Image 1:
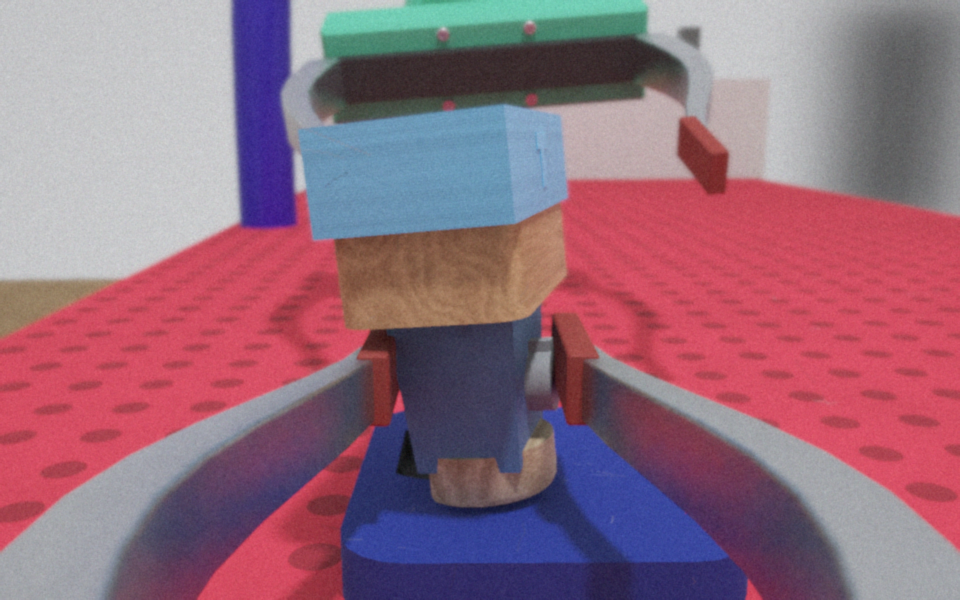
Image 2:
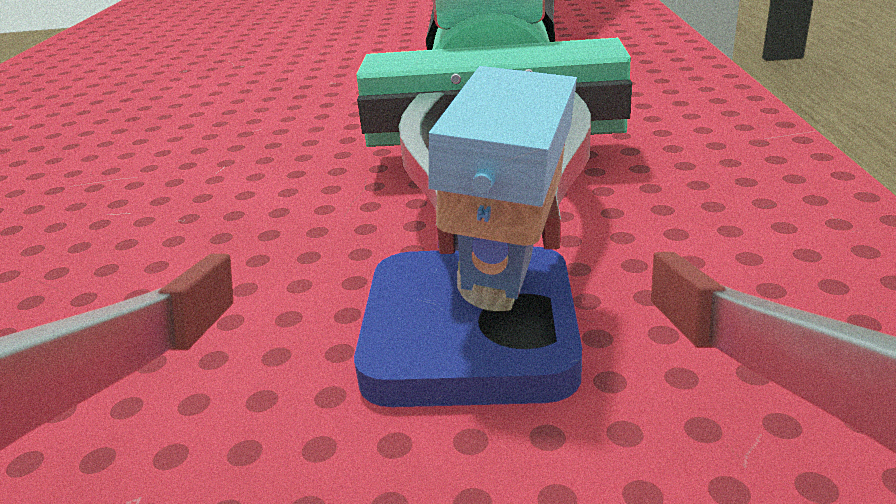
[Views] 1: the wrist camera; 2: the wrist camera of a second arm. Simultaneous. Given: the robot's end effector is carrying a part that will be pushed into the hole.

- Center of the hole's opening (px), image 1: (444, 450)
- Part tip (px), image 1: (487, 479)
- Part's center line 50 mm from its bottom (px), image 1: (460, 228)
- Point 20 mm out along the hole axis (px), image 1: (443, 362)
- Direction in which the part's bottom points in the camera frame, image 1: [0.10, 0.98, 0.16]
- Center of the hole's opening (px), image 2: (524, 319)
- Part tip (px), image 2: (496, 287)
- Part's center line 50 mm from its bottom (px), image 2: (505, 161)
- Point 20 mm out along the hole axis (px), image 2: (523, 269)
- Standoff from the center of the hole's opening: 1 mm
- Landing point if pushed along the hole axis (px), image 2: (496, 290)
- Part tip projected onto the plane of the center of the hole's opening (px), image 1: (487, 485)
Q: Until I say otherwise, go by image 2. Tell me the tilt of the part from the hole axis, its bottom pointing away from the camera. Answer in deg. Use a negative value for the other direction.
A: 3
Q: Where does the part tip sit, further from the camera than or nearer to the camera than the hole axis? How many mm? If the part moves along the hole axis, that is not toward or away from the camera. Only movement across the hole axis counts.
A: Further, 18 mm
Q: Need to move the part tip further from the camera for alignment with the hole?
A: No
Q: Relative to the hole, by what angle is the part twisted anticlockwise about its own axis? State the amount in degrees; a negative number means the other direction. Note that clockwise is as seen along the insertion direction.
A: -14
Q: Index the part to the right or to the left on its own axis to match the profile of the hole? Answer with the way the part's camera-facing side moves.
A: Right
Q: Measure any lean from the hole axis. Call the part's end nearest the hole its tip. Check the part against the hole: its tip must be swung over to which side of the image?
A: Right
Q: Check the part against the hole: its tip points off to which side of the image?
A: Left
